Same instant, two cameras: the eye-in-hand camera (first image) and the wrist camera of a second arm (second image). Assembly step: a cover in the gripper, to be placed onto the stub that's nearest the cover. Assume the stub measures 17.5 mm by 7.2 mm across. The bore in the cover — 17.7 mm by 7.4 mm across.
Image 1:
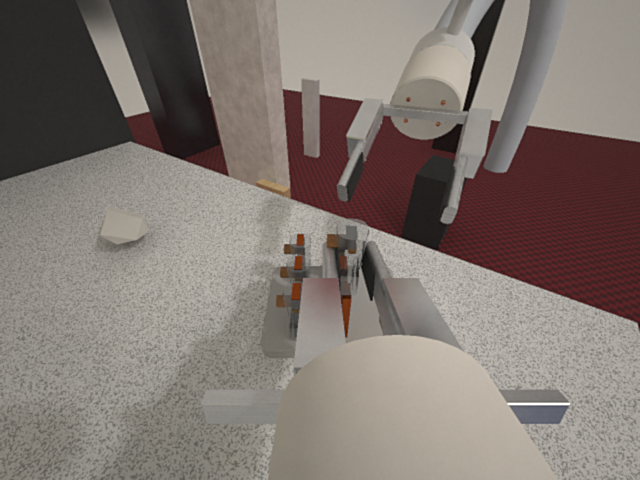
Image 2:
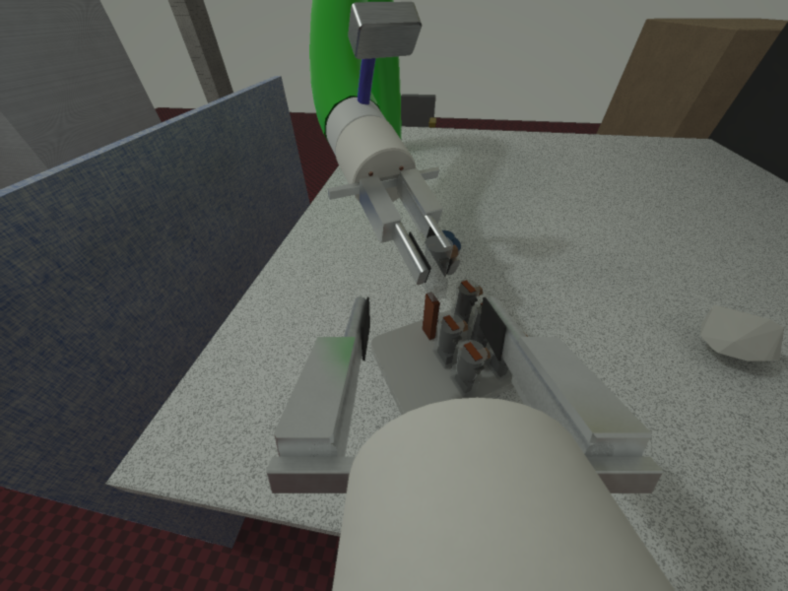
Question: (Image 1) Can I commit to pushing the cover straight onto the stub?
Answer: No. Turn the cover 4.2 deg counterclockwise, as seen from its tail end. Then guide it straight on.

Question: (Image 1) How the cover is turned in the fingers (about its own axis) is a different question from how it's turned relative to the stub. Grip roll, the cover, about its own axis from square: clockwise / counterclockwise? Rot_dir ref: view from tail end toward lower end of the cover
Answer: clockwise

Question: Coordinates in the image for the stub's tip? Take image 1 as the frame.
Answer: (346, 290)

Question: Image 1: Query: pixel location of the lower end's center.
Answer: (347, 283)

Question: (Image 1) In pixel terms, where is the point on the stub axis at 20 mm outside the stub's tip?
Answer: (347, 274)

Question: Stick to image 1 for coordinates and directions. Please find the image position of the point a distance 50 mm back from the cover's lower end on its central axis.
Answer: (352, 235)

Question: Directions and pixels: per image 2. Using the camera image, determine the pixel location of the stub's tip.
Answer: (432, 298)

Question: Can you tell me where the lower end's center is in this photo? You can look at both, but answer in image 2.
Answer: (433, 291)

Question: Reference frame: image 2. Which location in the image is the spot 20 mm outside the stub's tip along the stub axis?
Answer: (434, 283)

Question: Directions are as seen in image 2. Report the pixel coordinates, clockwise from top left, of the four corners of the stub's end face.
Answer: (425, 293), (431, 291), (440, 302), (434, 305)

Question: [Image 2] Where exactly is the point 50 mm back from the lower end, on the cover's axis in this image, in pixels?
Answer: (438, 249)

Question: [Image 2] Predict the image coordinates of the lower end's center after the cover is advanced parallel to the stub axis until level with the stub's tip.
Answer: (432, 298)

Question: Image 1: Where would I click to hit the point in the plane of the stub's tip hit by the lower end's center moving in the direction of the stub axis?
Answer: (346, 290)
